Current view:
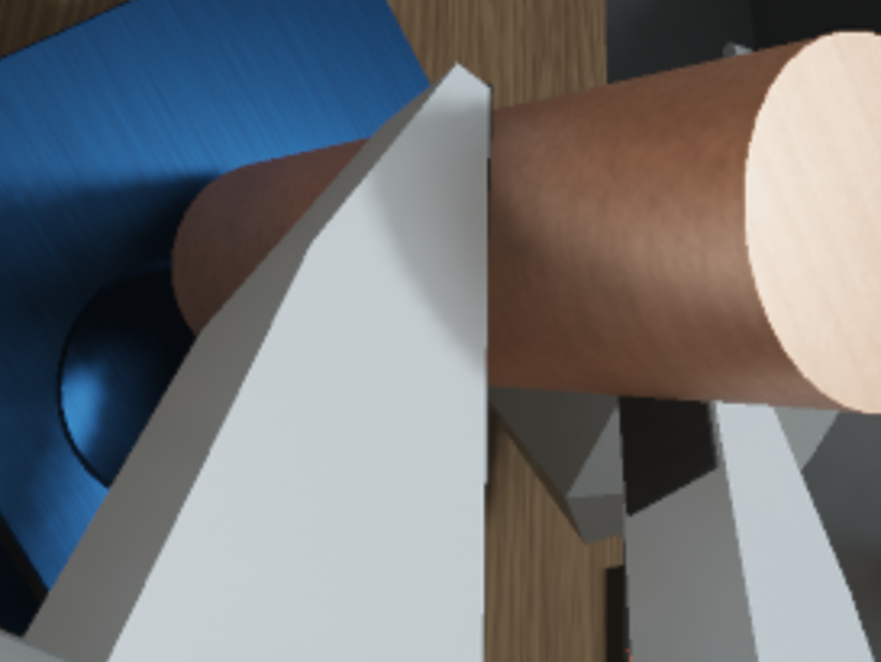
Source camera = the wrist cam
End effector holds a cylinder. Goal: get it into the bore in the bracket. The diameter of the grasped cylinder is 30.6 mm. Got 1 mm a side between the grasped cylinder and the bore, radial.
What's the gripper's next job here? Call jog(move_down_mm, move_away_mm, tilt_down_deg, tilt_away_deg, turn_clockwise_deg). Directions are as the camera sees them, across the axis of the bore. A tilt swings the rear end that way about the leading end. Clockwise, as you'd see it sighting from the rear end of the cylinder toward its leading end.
jog(14.3, -12.8, -4, 3, 0)
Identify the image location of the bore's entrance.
(178, 379)
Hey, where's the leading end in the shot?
(272, 264)
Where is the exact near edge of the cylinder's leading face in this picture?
(172, 277)
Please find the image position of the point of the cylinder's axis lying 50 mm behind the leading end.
(459, 250)
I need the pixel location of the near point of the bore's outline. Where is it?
(66, 401)
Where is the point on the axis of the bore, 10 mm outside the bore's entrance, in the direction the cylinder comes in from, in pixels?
(209, 376)
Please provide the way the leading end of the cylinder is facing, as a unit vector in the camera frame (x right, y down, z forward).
[-0.61, 0.13, 0.78]
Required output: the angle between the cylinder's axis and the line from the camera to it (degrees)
25°
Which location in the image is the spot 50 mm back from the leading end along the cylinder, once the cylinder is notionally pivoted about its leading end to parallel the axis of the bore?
(476, 218)
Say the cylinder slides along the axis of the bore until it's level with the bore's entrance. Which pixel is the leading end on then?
(246, 270)
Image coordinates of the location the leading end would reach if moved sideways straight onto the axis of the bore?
(204, 377)
